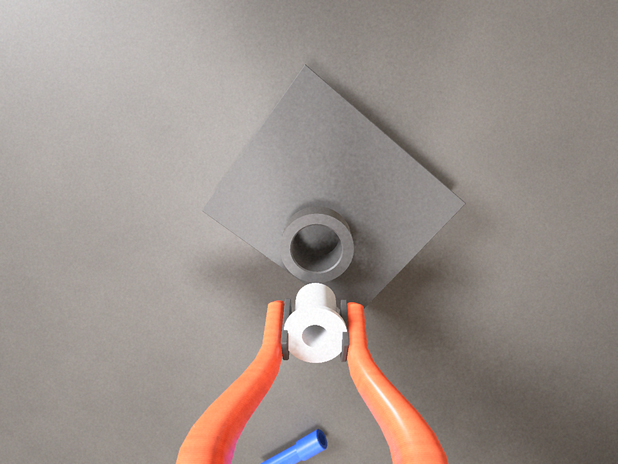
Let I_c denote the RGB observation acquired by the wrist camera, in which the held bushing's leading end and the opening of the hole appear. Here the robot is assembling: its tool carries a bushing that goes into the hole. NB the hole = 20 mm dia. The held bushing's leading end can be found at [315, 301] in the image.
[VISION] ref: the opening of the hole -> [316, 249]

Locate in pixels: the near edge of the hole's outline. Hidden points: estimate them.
[317, 225]
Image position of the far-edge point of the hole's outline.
[316, 272]
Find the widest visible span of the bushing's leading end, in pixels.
40
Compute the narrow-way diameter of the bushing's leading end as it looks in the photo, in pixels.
35
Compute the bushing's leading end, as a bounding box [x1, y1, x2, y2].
[296, 283, 335, 318]
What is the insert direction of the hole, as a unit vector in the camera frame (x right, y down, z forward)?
[0.02, -0.31, 0.95]
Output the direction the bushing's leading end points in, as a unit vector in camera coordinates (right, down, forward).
[0.02, -0.31, 0.95]
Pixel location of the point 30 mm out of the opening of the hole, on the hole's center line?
[315, 285]
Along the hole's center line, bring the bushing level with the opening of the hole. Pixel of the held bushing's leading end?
[315, 300]
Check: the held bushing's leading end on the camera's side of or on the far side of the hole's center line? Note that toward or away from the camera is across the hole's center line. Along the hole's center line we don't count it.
Far side
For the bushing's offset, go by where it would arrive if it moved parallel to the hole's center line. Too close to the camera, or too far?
Too far.
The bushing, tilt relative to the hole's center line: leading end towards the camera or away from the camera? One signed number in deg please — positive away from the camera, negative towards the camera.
0
